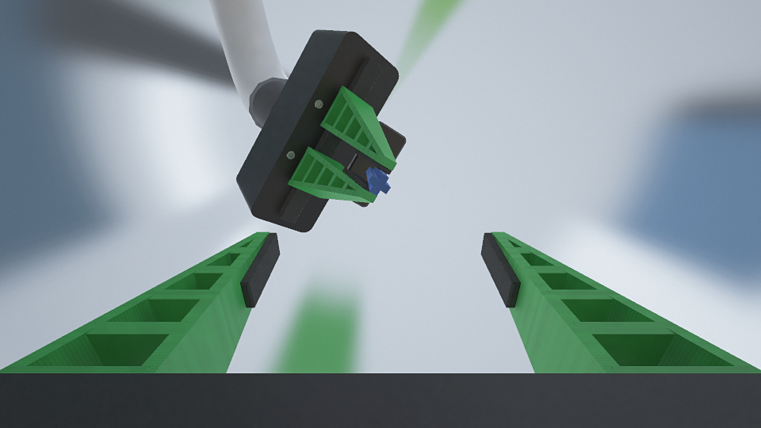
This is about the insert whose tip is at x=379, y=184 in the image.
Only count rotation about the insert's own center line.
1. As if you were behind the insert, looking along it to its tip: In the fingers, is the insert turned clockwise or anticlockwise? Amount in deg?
anticlockwise, 3°
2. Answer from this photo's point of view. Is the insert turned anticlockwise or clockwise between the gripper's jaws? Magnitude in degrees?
clockwise, 3°
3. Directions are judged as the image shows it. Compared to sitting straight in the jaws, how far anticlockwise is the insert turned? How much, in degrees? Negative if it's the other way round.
-3
